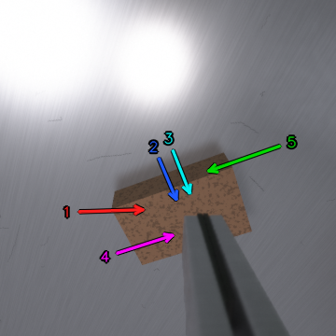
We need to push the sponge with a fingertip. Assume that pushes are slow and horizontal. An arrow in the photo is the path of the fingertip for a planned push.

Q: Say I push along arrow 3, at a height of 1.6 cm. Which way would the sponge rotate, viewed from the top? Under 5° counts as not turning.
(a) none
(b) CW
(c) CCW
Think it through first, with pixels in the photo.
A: The push goes from (173, 150) to (189, 192).
In the photo, it goes mostly down.
The center of mass is at (181, 210).
The push's line passes right of the center of mass.
Pushing down, right of the center of mass, turns it clockwise.
Answer: b
